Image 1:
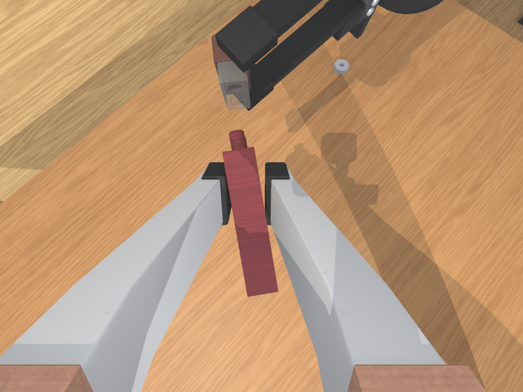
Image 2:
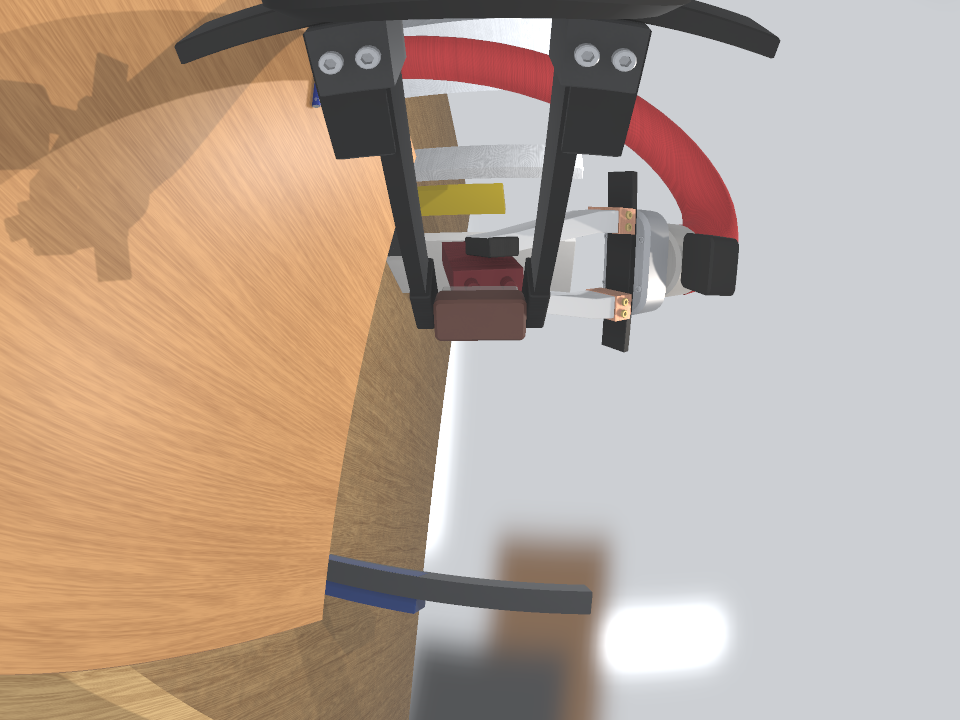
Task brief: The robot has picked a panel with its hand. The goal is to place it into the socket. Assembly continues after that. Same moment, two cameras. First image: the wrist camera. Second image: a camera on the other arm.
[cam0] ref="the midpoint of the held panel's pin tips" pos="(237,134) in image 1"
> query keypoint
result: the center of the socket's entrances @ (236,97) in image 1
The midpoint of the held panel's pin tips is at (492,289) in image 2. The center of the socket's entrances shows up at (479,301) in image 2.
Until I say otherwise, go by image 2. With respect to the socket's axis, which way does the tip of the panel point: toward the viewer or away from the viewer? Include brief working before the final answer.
Tip at (492,289)
50 mm back along its center line: (475,261)
If it were straight, that would be at (489,264)
The difference has a component of 4.9 px toward the viewer
At about 1.66 px/mm, that's 4.9 / 1.66 = 3.0 mm
Its back end leans asin(3.0 / 50) = 3° that way, so its tip points away from the viewer
Answer: Away

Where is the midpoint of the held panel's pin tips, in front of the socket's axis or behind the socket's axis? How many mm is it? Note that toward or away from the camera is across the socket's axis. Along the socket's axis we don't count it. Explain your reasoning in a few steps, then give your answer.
Image 2: tip at (492,289), socket at (479,301)
Image 1: tip at (237,134), socket at (236,97)
Let g be the gap along the axis, d the offset away from image 2's camera, and s the offset to the right in image 2
s ≈ 5.9 mm
In image 2 it looks 5.7 mm out along the axis: 0.31 g - 0.95 d + 0.05 s = 5.7
In image 1 it looks 17.1 mm out along the axis: 0.9 g - 0.45 s = 17.1
Solving: g = 22.0 mm, d = 1.5 mm
Answer: Behind, 1.5 mm

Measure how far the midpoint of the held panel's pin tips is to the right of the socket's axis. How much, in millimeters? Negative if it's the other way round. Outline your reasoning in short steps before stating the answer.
Tip at (492,289), socket at (479,301)
Gap along the axis ≈ 22.1 mm
Pushed straight in, it lands at (494,304)
Its miss has a component of 14.0 px to the right
Scale that way ≈ 2.37 px/mm
Offset = 14.0 / 2.37 = 5.9 mm
Answer: 5.9
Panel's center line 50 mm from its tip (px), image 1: (254,234)
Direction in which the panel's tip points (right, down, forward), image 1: [-0.17, -0.98, -0.06]
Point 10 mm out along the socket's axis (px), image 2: (479,294)
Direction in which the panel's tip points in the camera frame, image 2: [0.17, 0.49, -0.86]
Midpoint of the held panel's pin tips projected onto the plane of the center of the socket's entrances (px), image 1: (232,91)
